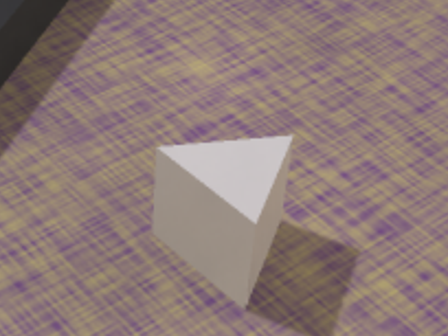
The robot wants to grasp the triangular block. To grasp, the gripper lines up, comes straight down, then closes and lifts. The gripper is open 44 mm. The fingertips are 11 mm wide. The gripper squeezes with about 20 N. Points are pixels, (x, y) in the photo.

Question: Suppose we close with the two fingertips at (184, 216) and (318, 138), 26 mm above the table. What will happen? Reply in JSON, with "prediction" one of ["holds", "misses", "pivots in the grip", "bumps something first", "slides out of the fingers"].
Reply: {"prediction": "holds"}
